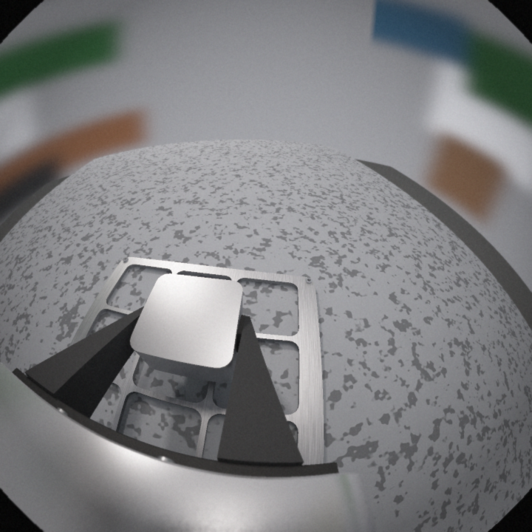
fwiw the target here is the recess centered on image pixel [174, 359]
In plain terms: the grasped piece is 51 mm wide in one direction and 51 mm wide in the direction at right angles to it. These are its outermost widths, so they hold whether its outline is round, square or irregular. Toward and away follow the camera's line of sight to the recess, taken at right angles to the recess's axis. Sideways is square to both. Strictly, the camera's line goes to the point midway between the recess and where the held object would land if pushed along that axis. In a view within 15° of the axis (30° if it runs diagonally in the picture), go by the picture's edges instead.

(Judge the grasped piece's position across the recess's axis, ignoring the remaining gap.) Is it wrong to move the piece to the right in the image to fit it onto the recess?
Yes

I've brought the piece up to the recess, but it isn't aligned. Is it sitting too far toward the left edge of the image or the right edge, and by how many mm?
The right edge, 19.0 mm

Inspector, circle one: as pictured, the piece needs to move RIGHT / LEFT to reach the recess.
Left
